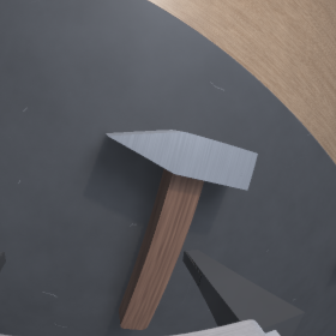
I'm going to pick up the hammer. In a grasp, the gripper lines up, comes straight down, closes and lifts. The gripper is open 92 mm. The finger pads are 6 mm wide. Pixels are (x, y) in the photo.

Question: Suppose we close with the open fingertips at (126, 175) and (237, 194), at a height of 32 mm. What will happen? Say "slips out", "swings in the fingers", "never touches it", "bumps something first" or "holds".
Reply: never touches it
